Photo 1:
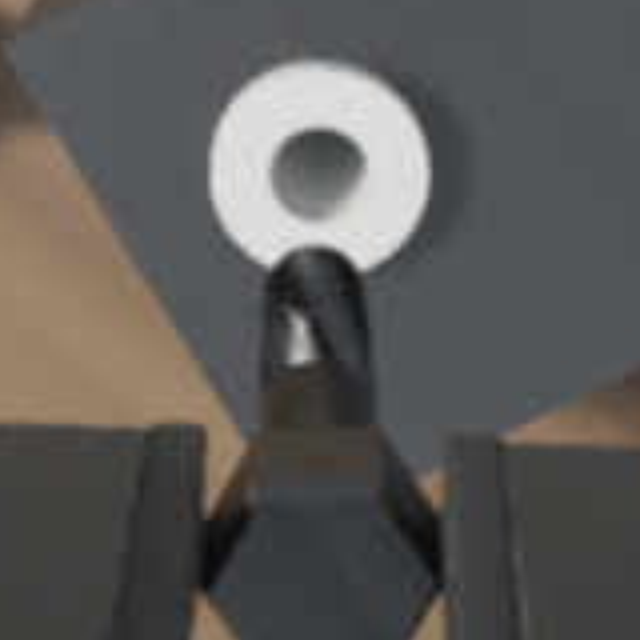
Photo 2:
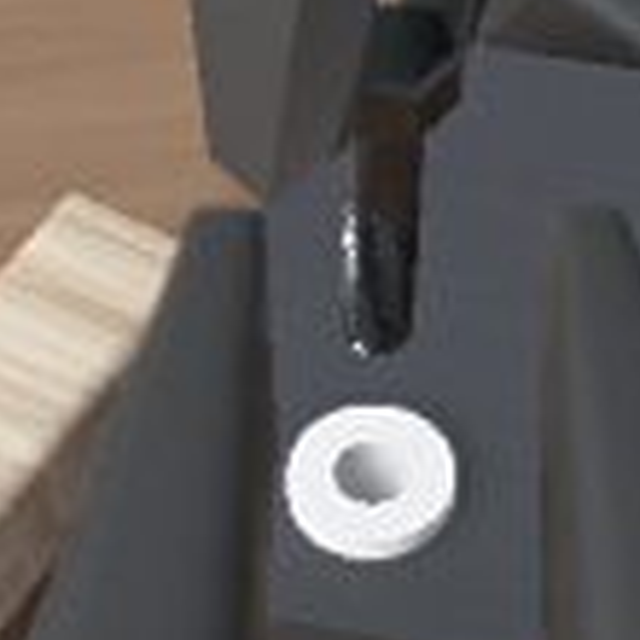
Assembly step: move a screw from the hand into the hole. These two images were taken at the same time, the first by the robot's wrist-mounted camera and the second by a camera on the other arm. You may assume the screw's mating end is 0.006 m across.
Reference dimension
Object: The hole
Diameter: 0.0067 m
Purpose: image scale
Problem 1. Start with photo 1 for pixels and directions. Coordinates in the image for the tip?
(314, 289)

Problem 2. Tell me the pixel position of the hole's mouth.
(319, 175)

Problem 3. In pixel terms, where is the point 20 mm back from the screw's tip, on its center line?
(319, 445)

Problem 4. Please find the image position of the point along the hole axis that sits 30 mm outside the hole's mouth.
(313, 345)

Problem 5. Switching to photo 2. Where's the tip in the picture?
(377, 329)

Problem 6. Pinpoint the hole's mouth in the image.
(371, 472)

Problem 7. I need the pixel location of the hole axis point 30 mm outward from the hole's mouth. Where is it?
(371, 241)

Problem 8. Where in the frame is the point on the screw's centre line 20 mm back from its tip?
(386, 164)

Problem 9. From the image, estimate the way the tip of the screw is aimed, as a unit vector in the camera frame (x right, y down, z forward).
[-0.04, 0.75, 0.66]

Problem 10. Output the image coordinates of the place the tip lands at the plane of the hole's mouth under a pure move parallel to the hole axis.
(376, 477)

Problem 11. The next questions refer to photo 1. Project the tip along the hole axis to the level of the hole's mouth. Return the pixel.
(318, 185)

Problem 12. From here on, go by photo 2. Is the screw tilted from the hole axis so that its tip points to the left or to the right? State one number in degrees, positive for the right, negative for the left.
-2

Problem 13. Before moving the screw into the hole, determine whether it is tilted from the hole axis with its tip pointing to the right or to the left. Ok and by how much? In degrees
Left, 2°

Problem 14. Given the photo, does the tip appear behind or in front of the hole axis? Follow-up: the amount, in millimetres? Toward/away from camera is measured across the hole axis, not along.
In front, 0.5 mm
